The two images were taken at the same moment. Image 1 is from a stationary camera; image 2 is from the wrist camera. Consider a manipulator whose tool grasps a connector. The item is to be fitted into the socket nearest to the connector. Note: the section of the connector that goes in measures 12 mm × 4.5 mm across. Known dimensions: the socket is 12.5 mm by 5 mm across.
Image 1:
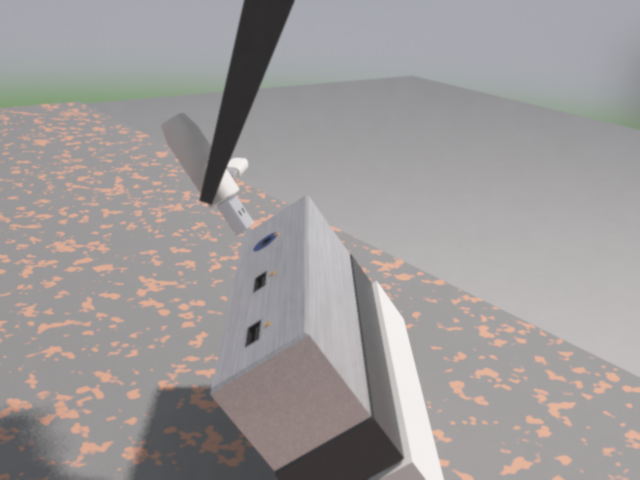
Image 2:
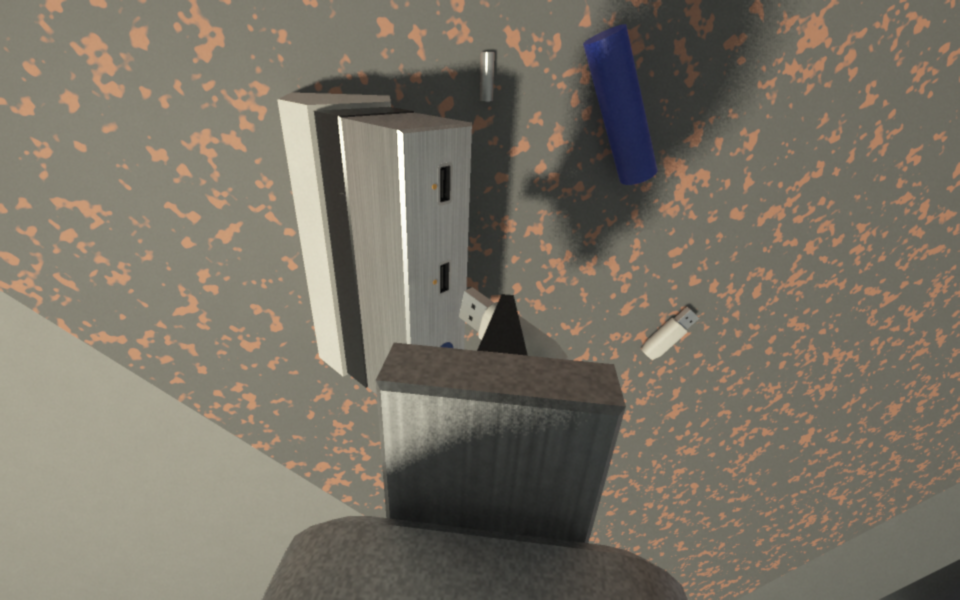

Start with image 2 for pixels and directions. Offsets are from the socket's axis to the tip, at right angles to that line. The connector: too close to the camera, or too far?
Too close
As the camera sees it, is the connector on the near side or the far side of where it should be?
the near side
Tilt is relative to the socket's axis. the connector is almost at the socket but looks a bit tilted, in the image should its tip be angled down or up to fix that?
its tip should be angled down.
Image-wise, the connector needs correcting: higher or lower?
Higher
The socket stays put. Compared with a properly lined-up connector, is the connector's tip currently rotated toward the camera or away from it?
The tip is rotated 6° toward the camera.
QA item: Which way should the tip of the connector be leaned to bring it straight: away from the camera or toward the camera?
The tip should be leaned 6° away from the camera.
